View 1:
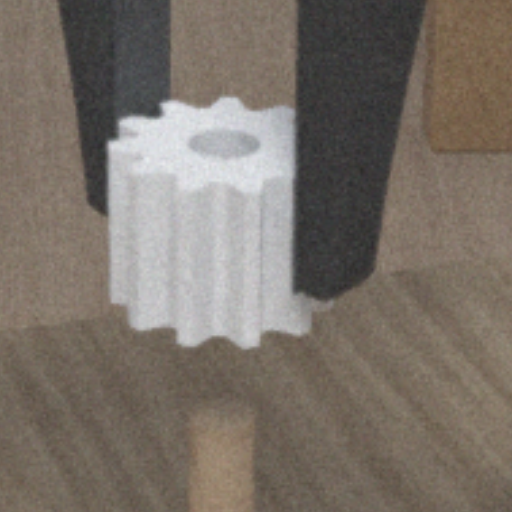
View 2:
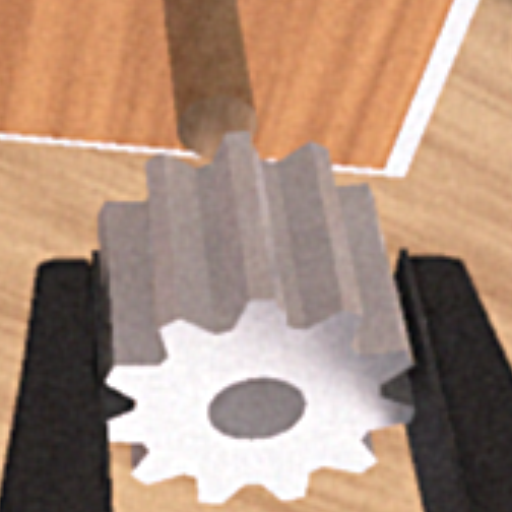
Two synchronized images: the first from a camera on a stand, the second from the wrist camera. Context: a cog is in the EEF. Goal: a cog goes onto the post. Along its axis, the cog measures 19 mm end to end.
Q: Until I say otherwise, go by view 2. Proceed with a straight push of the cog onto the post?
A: Yes. It's lined up and straight, so push it straight on.
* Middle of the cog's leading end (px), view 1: [222, 295]
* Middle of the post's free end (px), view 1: [221, 414]
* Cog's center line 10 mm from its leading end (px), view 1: [223, 217]
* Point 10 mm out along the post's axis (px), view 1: [222, 340]
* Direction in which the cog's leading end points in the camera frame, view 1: [-0.11, 0.87, 0.49]
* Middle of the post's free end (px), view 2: [217, 127]
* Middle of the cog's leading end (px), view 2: [233, 243]
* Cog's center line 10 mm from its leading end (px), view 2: [244, 325]
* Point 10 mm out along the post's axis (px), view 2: [227, 197]
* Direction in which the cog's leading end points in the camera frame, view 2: [0.01, -0.76, 0.65]
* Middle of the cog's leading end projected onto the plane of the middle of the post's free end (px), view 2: [217, 127]
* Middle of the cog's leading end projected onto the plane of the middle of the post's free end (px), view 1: [221, 414]
